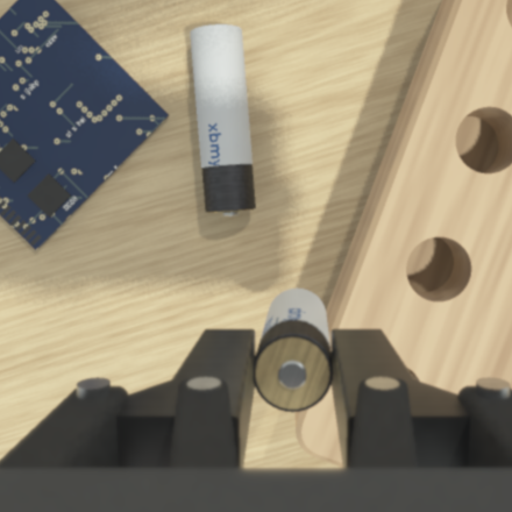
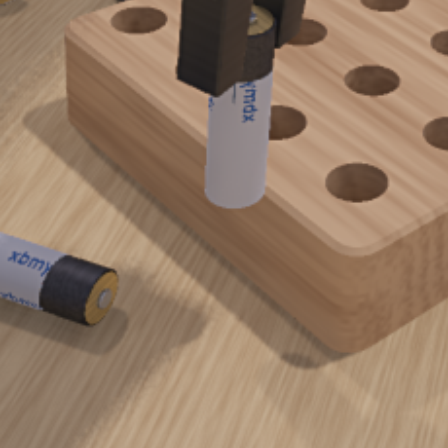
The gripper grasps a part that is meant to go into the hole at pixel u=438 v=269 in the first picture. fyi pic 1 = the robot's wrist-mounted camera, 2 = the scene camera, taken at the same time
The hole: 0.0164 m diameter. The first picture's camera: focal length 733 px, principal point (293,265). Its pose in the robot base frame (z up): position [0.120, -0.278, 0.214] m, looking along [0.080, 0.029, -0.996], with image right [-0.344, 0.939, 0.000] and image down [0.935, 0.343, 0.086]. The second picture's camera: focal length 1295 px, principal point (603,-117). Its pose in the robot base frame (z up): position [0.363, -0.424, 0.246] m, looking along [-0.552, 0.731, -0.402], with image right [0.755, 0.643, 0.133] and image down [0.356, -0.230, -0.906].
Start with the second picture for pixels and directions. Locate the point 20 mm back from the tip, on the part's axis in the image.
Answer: (238,124)

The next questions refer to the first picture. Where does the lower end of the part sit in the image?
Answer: (297,316)

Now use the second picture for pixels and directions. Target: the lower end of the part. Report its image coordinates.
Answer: (235,190)

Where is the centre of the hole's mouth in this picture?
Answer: (276,122)

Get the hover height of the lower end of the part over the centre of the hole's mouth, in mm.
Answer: 5

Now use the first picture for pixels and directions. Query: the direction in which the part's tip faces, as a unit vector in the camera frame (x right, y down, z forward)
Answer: [0.02, -0.13, 0.99]

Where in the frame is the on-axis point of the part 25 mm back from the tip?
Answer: (295,340)

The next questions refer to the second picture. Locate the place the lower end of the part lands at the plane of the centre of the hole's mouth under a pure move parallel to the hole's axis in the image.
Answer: (234,207)

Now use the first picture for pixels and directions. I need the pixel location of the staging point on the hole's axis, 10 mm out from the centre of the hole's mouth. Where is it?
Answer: (447,273)

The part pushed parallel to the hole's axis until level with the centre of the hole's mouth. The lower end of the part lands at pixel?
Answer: (296,313)

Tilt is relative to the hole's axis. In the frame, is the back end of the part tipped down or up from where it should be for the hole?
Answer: down

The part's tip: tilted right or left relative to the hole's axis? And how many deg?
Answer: 1° right

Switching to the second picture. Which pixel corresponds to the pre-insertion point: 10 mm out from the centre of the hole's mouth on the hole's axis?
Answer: (277,91)

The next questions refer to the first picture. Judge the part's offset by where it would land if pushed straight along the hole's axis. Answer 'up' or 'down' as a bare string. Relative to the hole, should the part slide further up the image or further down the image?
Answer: up

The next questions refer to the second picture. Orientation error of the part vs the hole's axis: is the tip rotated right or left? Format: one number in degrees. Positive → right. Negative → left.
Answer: -1
